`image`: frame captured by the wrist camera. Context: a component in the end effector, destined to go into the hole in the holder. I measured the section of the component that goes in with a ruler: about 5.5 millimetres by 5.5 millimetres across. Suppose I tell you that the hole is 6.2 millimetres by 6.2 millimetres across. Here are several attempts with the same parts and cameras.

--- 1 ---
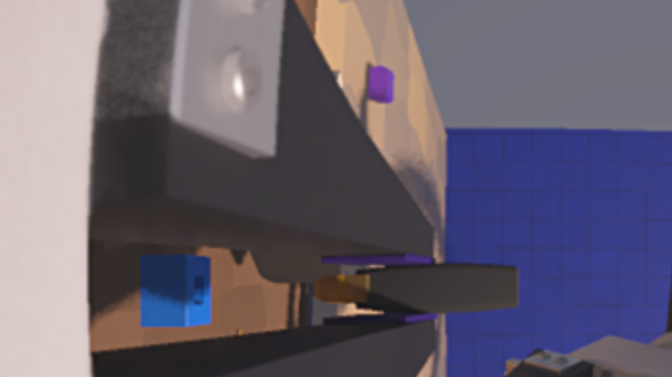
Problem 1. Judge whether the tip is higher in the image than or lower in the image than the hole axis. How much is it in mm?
0.3 mm lower
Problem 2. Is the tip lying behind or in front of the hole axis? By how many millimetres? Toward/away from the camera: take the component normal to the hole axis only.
5.8 mm in front
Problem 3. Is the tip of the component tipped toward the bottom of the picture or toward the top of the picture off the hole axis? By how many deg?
1 deg down
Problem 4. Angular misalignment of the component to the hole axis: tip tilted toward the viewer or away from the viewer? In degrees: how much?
8 deg away
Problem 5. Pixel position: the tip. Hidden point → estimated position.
x=316, y=290

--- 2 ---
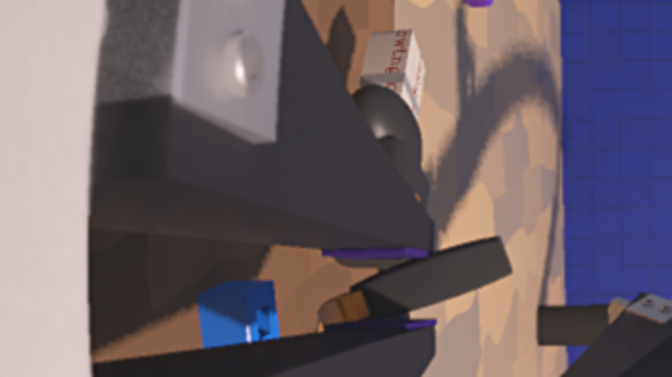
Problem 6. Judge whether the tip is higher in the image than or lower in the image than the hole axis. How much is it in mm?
1.1 mm higher
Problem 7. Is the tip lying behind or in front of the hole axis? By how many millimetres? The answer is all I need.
3.6 mm behind
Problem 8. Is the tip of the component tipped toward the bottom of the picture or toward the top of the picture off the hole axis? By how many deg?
16 deg down
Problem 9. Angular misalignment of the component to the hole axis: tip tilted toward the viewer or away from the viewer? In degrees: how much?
9 deg away
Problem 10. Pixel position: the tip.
x=321, y=316

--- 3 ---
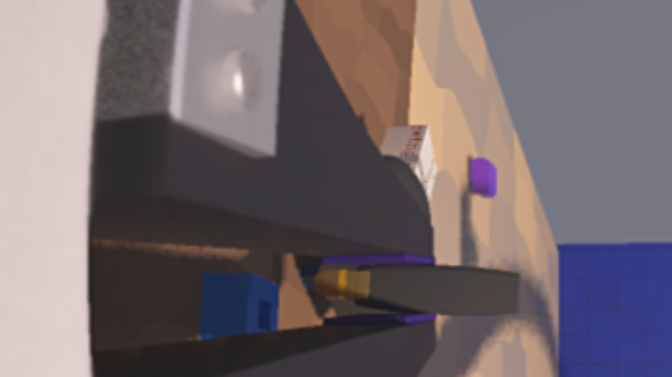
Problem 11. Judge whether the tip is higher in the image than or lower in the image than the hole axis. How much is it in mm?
6.2 mm higher
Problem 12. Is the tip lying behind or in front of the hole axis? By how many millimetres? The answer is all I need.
1.2 mm behind
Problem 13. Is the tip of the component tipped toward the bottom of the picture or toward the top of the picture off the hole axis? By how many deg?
3 deg up
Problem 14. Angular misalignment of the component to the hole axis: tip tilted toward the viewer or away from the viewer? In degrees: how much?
2 deg toward
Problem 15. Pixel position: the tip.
x=315, y=284

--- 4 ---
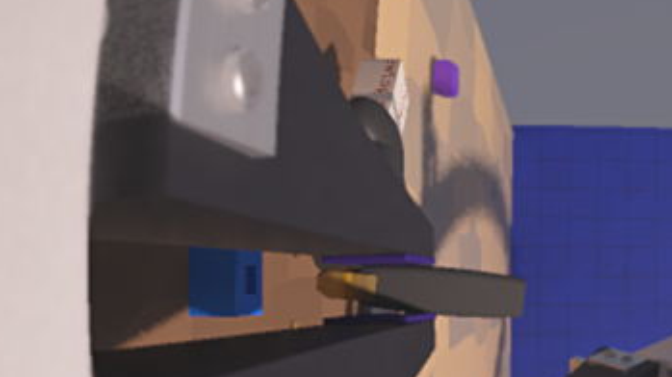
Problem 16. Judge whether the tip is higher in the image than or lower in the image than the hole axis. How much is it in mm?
0.2 mm lower
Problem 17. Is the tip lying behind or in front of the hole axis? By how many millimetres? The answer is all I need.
6.1 mm in front
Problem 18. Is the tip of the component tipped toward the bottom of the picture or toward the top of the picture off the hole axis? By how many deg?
4 deg up
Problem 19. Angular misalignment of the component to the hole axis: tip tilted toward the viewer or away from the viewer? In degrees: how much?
13 deg toward
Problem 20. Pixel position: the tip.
x=317, y=281

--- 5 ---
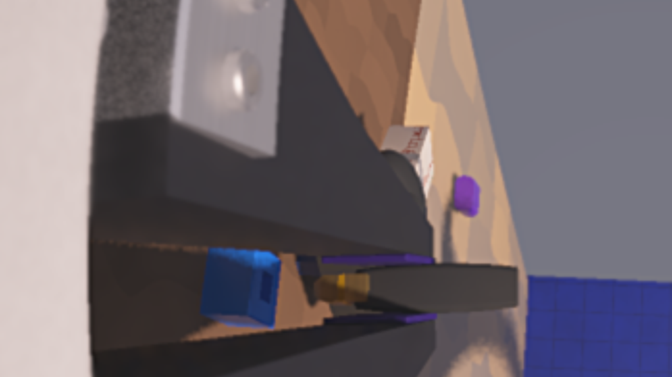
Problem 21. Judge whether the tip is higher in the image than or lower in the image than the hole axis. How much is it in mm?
0.2 mm lower
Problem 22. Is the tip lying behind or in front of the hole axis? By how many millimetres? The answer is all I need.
0.0 mm
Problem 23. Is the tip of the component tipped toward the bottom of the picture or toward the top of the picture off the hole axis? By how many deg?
3 deg down
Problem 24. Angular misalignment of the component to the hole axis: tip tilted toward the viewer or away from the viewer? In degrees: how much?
3 deg away
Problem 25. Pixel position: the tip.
x=316, y=290

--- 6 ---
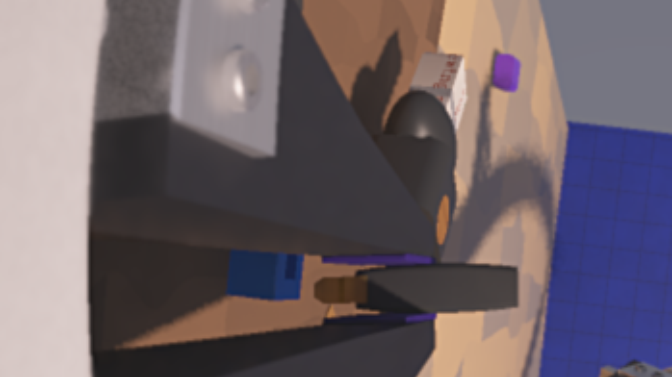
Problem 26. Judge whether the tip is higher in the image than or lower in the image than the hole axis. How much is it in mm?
4.7 mm lower
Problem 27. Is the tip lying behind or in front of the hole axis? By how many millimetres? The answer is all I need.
3.9 mm in front
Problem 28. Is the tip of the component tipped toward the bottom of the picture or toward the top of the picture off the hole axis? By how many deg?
7 deg down
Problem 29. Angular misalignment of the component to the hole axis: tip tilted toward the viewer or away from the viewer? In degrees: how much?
1 deg away
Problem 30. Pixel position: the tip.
x=316, y=290

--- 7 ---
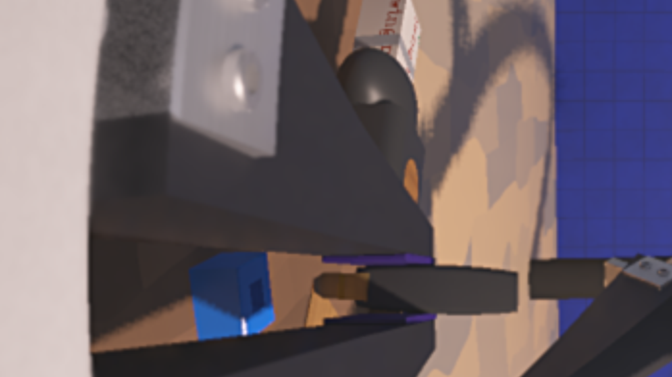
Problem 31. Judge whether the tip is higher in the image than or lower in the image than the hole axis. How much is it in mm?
2.1 mm higher
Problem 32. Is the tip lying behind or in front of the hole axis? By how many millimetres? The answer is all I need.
4.7 mm behind
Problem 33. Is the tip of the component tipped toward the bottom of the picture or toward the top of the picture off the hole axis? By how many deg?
2 deg up
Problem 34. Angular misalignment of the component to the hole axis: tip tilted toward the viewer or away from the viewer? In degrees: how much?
0 deg
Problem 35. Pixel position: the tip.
x=316, y=285

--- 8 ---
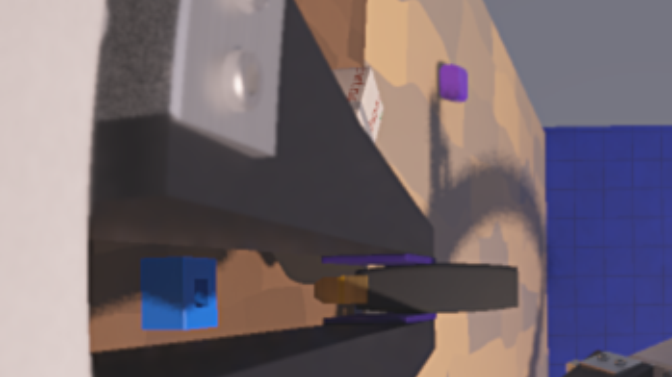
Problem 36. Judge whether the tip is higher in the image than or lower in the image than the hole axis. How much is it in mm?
0.0 mm
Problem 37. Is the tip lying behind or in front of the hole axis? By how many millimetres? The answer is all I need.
0.0 mm
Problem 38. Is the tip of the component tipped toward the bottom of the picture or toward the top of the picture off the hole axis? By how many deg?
0 deg
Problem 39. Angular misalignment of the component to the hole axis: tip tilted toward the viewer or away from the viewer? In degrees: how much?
0 deg
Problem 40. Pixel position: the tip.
x=316, y=290
